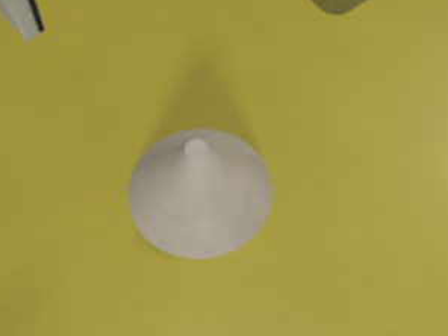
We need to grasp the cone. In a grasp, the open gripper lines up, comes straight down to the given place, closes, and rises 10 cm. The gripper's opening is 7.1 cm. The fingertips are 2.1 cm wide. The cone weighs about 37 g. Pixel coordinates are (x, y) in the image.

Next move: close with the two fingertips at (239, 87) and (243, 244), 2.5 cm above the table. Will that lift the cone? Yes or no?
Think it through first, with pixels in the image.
Way in: clear.
The fingers overlap it by 0.8 cm from their tips.
They meet a corner or a slope.
That's too steep for friction to hold.
Answer: No
